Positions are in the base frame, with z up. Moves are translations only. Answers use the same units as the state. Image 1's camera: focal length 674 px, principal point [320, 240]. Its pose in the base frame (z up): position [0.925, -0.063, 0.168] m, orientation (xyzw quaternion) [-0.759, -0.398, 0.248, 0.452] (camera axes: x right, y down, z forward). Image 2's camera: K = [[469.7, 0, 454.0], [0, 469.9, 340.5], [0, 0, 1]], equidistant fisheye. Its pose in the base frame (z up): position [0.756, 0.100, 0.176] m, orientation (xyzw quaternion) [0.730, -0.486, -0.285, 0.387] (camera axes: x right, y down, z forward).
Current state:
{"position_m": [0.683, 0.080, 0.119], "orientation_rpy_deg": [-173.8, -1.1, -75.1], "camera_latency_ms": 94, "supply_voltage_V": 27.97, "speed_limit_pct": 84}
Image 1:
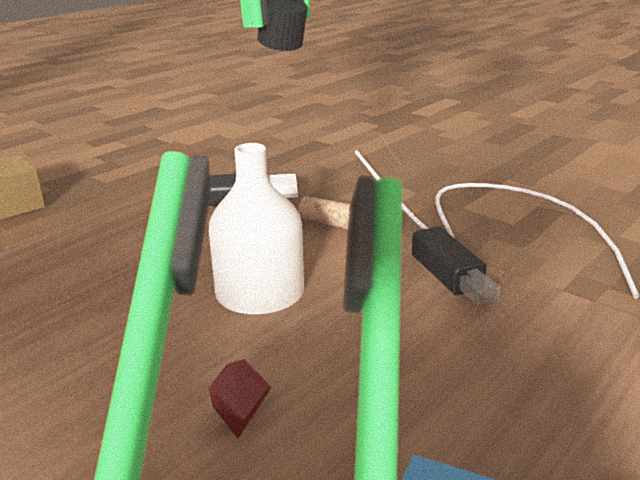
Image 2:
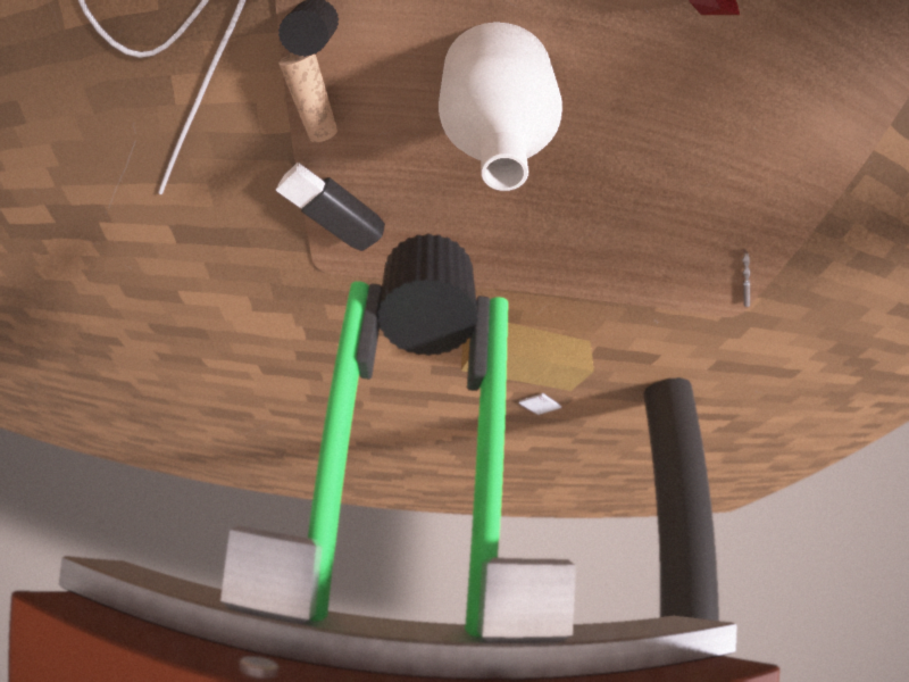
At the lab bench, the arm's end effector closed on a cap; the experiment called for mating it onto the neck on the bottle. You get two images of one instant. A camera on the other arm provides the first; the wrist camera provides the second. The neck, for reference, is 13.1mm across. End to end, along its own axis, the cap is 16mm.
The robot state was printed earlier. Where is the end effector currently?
[0.683, 0.080, 0.119]
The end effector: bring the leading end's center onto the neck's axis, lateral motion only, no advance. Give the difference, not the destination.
[0.002, -0.018, 0.000]
